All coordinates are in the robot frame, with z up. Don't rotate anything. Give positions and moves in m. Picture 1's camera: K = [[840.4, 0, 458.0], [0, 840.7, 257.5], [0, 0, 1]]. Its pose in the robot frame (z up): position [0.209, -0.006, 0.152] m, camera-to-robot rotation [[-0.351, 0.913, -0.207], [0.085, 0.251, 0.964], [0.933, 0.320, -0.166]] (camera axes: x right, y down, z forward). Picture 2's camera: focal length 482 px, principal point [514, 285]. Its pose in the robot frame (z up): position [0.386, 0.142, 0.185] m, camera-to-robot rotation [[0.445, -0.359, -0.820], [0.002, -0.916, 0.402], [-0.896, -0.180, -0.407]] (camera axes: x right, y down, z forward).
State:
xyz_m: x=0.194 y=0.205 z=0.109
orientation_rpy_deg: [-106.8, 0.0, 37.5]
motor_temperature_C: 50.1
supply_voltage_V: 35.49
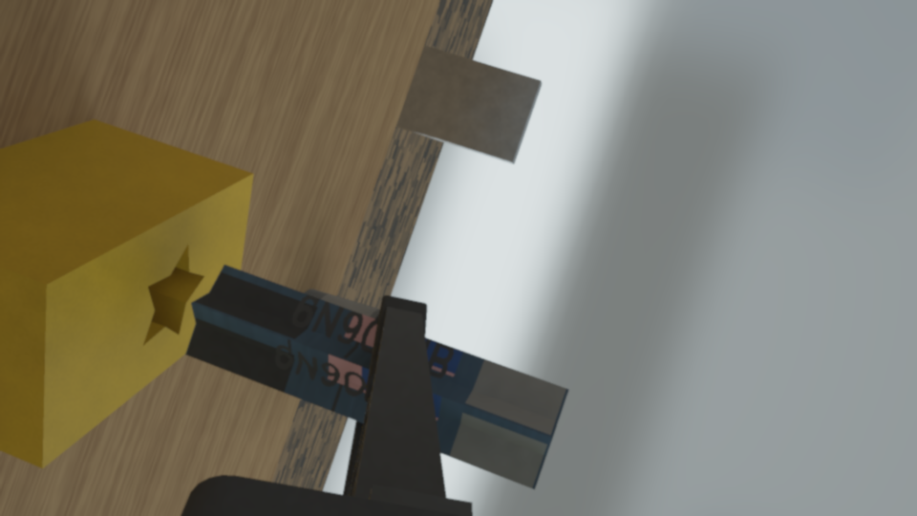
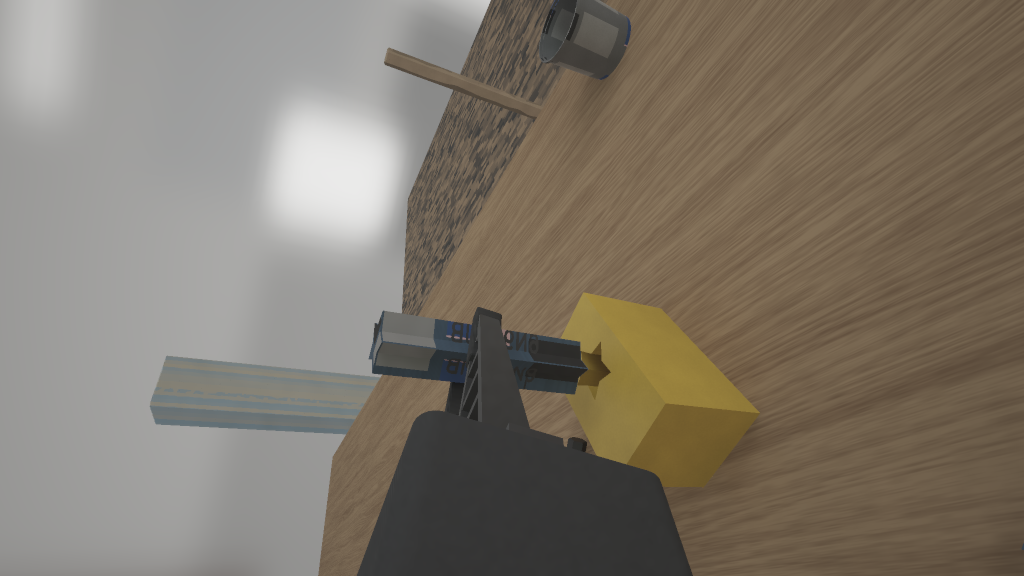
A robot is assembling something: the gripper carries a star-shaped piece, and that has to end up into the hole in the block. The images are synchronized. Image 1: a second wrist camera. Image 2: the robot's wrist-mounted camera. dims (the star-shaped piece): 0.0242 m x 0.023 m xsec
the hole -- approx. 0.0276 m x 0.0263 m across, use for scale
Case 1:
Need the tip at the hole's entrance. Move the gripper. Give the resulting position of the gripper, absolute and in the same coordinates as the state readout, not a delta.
x=0.194 y=0.205 z=0.098
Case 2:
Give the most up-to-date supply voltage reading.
35.49 V
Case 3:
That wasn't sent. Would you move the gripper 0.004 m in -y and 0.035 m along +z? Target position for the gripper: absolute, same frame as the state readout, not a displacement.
x=0.194 y=0.201 z=0.144
